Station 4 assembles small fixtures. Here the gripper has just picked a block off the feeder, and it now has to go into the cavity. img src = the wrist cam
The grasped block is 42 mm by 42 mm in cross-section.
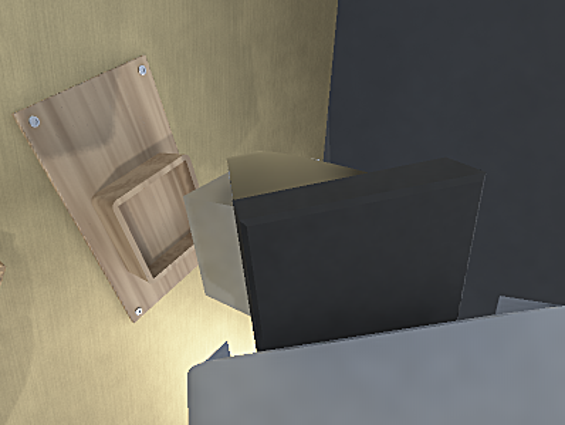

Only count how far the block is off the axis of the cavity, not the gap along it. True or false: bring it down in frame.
True
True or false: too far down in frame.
False
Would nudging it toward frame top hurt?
Yes
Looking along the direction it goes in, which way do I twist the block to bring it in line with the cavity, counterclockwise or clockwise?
Twist it 8° counterclockwise.
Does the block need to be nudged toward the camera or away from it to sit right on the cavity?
Away from it
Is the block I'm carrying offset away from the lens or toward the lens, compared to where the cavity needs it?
It's offset toward the lens.
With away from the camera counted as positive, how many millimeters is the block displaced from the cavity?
-3 mm
